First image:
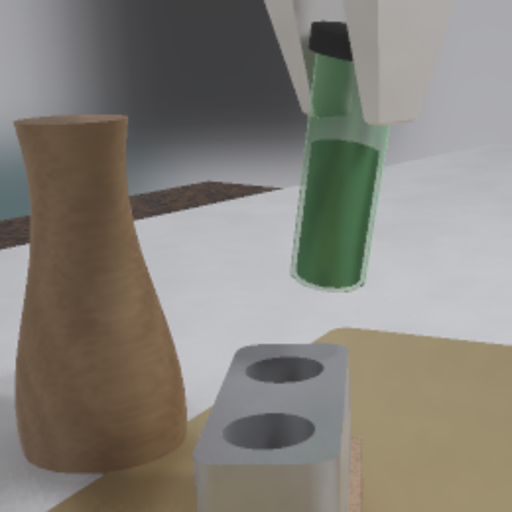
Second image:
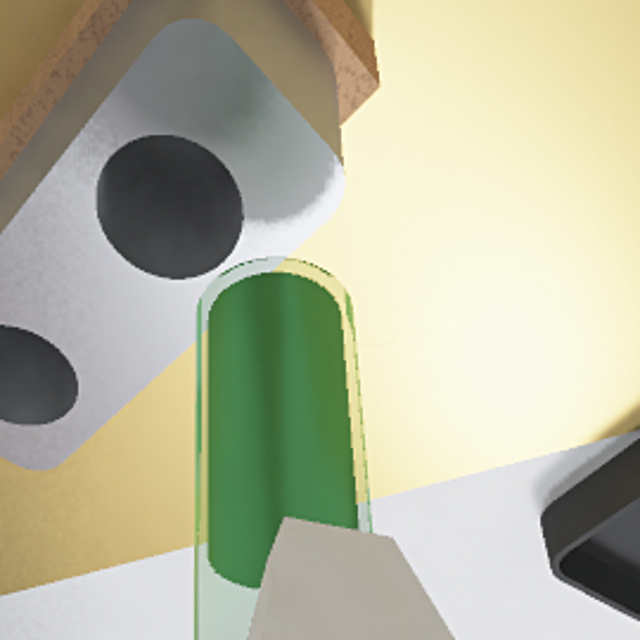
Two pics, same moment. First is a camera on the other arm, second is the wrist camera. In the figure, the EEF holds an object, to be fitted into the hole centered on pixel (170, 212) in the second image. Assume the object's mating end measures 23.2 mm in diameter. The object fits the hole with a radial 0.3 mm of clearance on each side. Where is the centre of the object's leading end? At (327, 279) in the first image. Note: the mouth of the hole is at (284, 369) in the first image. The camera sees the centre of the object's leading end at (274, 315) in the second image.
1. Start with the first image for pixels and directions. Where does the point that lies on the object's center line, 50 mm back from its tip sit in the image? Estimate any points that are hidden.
(350, 114)

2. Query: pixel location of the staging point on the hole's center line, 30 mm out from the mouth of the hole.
(280, 272)

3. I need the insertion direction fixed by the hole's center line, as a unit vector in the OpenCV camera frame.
[0.02, 0.95, 0.31]

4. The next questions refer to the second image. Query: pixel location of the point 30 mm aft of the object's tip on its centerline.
(281, 488)

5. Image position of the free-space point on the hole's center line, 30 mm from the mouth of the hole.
(154, 326)

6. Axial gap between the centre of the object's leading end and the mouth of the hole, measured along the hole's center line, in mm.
24.9 mm

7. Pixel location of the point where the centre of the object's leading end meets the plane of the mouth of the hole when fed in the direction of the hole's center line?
(275, 223)

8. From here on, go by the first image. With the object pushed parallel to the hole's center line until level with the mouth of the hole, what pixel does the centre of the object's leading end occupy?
(329, 357)

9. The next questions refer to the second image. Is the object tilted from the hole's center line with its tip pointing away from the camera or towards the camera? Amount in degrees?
Towards, 11°

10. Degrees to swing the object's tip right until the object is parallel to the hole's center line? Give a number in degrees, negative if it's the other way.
+3

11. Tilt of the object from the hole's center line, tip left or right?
Left

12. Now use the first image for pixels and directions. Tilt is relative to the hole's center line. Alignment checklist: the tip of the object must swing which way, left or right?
right
